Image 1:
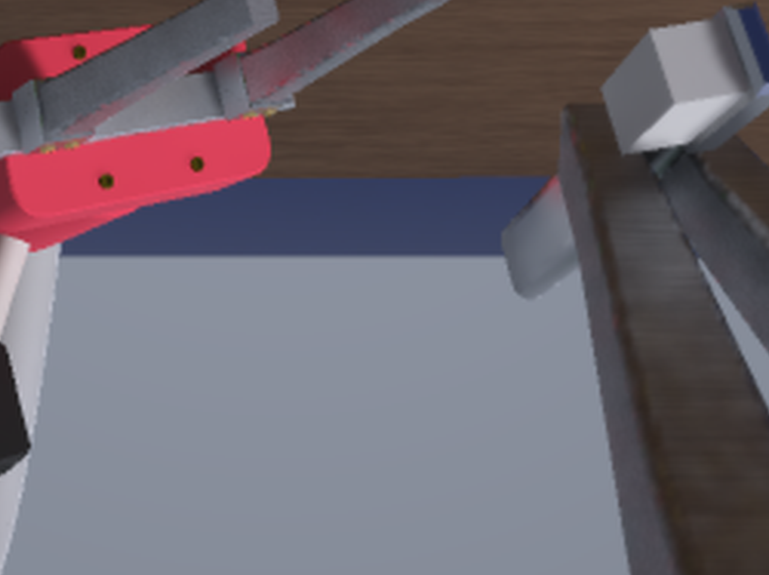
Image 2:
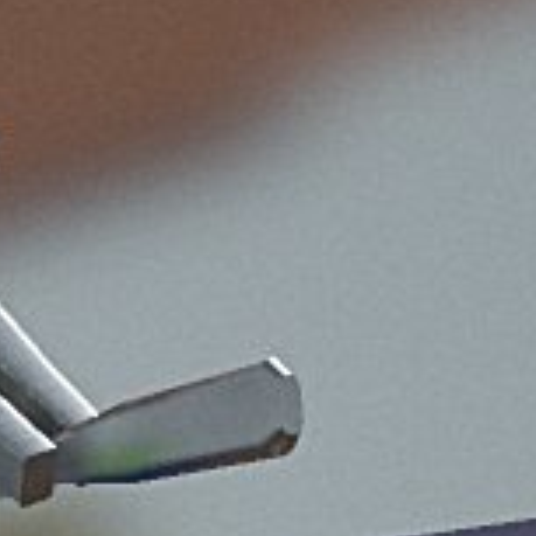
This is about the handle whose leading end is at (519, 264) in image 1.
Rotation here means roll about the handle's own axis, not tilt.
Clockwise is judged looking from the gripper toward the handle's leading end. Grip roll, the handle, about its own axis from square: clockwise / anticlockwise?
Anticlockwise
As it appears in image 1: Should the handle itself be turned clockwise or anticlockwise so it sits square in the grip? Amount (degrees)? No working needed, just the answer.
Clockwise, 12.3 degrees
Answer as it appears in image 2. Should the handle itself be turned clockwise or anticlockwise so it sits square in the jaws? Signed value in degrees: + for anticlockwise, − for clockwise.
12.3
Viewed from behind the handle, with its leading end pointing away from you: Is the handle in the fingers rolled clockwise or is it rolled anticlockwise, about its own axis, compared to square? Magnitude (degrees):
Anticlockwise, 12.3 degrees
